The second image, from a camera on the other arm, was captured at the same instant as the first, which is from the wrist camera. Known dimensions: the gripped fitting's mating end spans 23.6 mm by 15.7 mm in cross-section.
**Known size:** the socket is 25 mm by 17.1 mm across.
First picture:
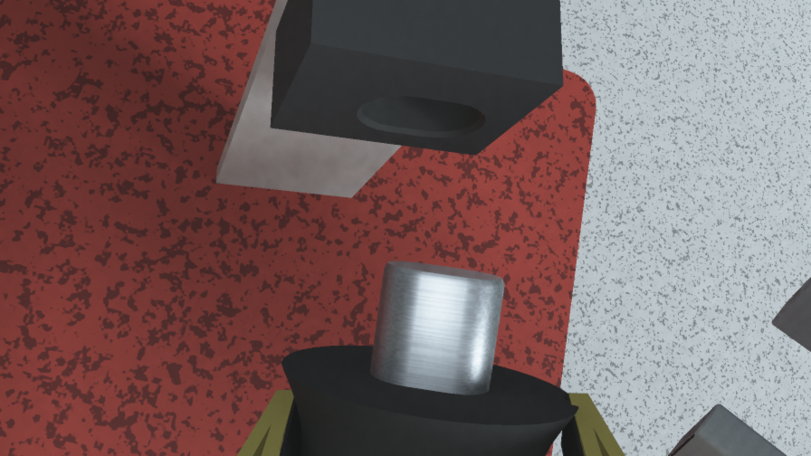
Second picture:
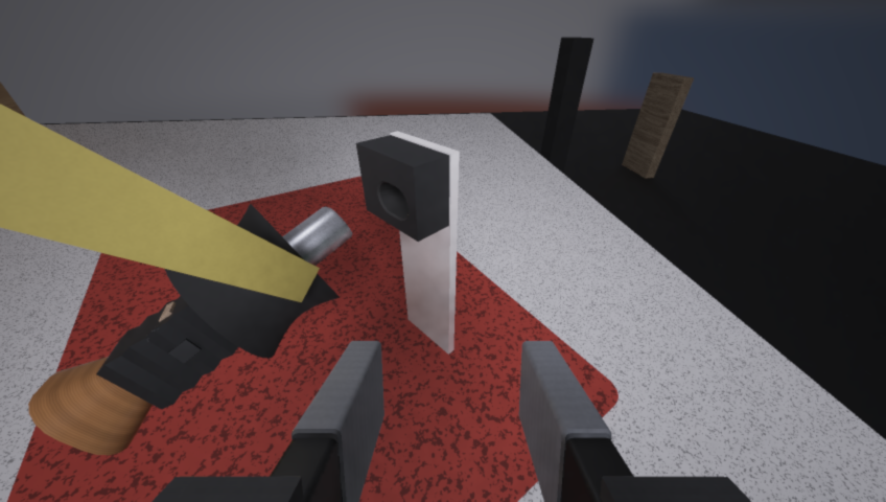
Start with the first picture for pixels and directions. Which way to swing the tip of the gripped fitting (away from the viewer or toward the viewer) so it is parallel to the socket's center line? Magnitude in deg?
Away, 18 degrees

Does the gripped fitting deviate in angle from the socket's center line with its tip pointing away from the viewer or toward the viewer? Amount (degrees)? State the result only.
Toward, 18 degrees

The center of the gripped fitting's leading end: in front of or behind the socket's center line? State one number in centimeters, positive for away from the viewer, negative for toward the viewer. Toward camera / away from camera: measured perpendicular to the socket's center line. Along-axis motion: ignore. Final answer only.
-0.14

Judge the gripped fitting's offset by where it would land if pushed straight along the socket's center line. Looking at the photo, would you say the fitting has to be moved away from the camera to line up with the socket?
Yes

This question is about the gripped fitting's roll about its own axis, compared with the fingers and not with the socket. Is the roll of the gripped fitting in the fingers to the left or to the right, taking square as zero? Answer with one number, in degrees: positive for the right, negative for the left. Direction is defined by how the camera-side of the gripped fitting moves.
-1

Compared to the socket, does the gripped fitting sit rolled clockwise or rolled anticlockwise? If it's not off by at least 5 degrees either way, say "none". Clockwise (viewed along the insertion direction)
Anticlockwise

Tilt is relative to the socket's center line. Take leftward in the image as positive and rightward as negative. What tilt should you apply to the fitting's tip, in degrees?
8°
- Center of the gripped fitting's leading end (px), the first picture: (445, 270)
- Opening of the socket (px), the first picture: (421, 118)
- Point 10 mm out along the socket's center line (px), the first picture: (421, 164)
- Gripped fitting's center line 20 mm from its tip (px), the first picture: (430, 371)
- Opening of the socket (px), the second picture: (392, 201)
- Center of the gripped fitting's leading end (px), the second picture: (338, 220)
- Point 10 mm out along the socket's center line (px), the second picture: (376, 207)
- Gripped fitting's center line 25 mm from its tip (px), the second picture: (290, 257)
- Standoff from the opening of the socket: 3.23 cm
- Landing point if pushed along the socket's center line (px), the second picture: (396, 198)
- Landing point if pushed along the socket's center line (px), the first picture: (444, 115)
